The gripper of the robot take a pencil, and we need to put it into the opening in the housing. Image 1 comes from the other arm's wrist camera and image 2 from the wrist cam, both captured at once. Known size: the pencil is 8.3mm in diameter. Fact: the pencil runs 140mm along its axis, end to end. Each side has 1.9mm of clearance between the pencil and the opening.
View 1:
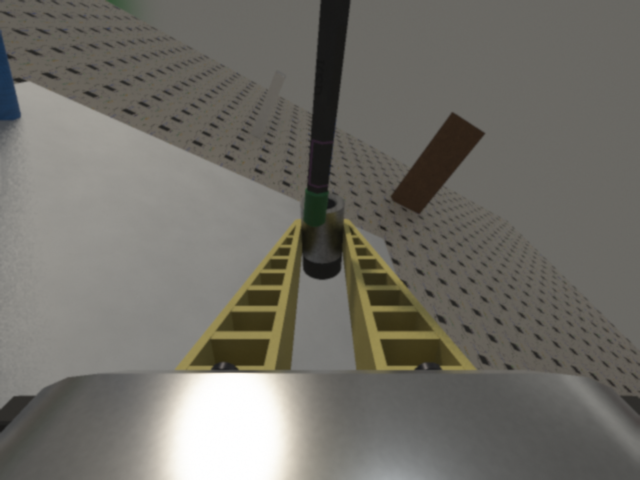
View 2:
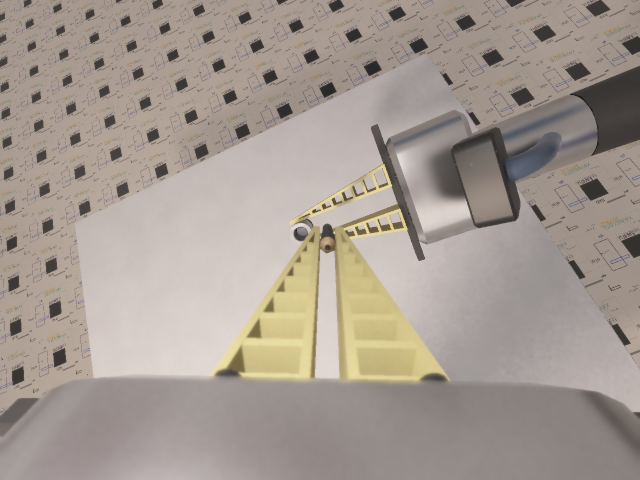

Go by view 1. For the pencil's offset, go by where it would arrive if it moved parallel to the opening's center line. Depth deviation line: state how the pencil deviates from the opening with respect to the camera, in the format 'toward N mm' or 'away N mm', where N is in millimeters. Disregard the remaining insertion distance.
toward 24 mm

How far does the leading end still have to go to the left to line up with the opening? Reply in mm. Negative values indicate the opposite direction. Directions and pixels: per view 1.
-3

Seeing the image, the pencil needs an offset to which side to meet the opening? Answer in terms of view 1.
The right

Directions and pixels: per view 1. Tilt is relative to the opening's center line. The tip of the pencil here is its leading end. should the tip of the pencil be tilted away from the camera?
no

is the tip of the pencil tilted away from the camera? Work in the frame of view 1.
yes

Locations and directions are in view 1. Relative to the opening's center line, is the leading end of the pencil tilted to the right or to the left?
left

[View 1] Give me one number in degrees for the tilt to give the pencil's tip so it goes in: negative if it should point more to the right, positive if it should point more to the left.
-5°

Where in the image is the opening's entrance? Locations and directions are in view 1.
(322, 202)

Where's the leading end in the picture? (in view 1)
(314, 222)

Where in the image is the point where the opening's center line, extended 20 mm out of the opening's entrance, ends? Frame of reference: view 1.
(322, 158)

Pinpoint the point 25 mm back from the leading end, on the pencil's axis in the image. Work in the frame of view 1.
(320, 157)

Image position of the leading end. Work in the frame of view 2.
(327, 228)

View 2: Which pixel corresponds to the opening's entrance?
(300, 234)

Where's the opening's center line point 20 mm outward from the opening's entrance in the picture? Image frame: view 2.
(298, 238)

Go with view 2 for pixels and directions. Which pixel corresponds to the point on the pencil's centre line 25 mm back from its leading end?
(327, 230)

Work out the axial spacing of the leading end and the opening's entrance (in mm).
5

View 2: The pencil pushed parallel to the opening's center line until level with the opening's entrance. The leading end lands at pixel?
(327, 227)

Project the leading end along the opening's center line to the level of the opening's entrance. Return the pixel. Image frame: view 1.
(314, 232)

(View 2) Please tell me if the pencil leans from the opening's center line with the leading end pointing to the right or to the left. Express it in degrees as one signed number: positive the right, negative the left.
0
